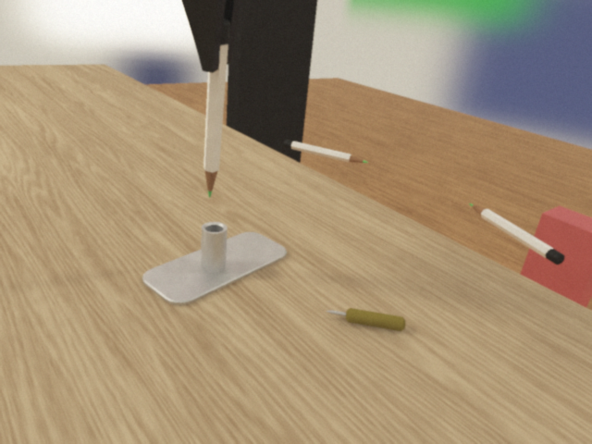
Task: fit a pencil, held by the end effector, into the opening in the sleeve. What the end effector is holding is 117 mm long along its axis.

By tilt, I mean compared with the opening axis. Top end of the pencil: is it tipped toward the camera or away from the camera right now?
toward
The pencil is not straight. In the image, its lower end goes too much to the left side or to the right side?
left
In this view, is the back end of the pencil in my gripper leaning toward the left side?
No
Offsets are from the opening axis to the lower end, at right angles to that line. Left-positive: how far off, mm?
4 mm
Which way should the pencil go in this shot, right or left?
It should go right.
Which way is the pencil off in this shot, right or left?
It's off to the left.
